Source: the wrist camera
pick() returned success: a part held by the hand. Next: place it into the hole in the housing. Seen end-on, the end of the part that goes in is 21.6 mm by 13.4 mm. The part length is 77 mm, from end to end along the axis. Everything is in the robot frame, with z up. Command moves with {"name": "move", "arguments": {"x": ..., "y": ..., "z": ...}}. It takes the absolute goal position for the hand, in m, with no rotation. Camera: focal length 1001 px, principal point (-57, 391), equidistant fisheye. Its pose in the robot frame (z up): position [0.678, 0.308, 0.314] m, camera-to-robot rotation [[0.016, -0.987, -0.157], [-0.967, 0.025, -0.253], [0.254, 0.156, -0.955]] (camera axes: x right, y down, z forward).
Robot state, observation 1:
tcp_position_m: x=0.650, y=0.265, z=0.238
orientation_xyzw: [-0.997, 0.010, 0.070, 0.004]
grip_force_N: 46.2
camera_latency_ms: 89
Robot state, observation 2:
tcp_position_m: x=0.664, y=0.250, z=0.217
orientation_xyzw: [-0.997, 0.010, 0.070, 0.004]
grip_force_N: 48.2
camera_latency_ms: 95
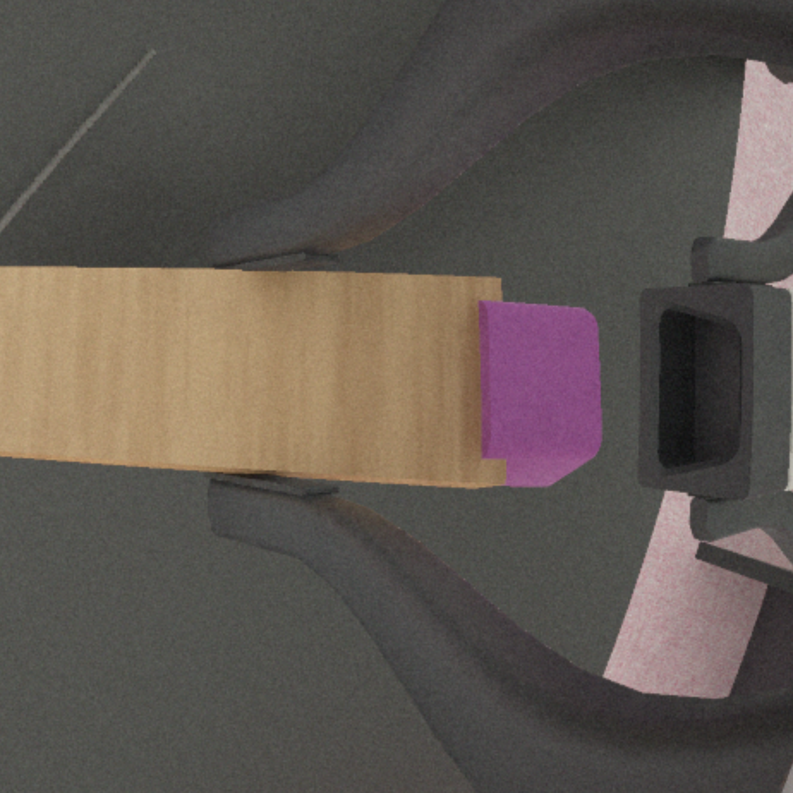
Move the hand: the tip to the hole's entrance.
{"name": "move", "arguments": {"x": 0.663, "y": 0.219, "z": 0.215}}
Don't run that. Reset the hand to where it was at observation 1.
{"name": "move", "arguments": {"x": 0.650, "y": 0.265, "z": 0.238}}
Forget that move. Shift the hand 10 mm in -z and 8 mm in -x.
{"name": "move", "arguments": {"x": 0.656, "y": 0.250, "z": 0.207}}
